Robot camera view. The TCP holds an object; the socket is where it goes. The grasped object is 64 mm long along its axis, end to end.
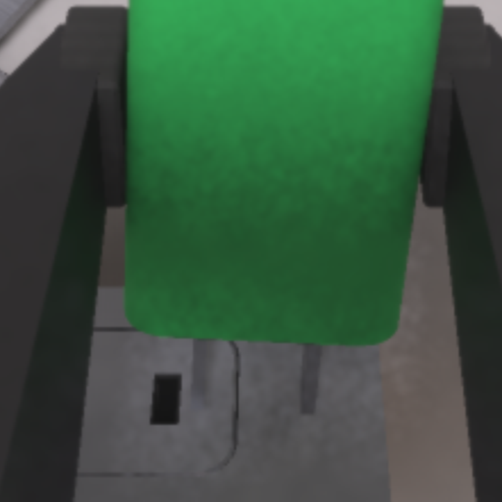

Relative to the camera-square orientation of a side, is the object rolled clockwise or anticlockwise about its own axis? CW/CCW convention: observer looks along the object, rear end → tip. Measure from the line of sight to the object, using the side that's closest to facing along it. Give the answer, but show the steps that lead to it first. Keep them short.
Across its tip, its midline runs from [191, 391] to [313, 397]
Square to the camera, that would run from [191, 389] to [313, 399]
So it's rolled about 3° anticlockwise
So: anticlockwise
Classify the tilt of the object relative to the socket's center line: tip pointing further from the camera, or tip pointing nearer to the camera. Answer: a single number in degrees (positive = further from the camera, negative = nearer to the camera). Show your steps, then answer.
If it were straight, the object would be seen about 45° from end-on
It's seen about 45° from end-on
Its rear end leans 45 - 45 = 0°
So: 0
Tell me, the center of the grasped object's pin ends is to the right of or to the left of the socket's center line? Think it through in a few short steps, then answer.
Tip at [252, 394], socket at [111, 398]
Gap along the axis ≈ 0.6 mm
Pushed straight in, it lands at [252, 397]
Its miss has a component of 140.9 px to the right
Scale that way ≈ 8.64 px/mm
Offset = 140.9 / 8.64 = 16.3 mm
So: right
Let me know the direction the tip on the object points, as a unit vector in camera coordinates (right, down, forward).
[-0.06, 0.84, 0.53]
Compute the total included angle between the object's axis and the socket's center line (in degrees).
4
